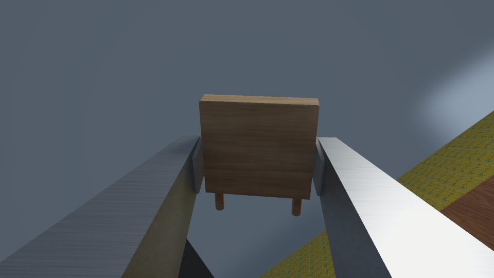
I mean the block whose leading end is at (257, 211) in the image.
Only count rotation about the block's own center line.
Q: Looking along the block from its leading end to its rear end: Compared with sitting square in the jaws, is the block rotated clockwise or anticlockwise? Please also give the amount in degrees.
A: Anticlockwise, 5 degrees
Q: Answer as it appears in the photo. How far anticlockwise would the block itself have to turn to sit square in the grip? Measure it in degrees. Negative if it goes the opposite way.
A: 5
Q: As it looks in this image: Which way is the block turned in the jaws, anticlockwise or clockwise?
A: Clockwise
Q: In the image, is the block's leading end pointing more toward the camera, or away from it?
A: Away
